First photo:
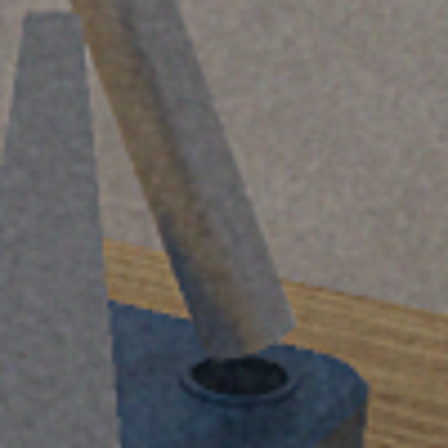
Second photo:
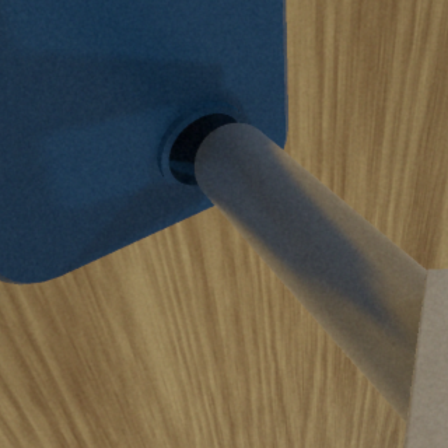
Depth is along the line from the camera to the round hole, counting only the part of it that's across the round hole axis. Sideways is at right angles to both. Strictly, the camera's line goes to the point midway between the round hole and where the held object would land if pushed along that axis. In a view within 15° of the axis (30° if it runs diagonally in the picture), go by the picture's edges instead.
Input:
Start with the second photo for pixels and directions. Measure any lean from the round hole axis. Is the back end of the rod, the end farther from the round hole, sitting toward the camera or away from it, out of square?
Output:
Toward the camera
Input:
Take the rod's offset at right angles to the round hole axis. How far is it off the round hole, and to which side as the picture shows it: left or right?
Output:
2.2 mm to the right
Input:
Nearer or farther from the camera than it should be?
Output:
farther
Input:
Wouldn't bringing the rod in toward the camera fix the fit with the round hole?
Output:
Yes
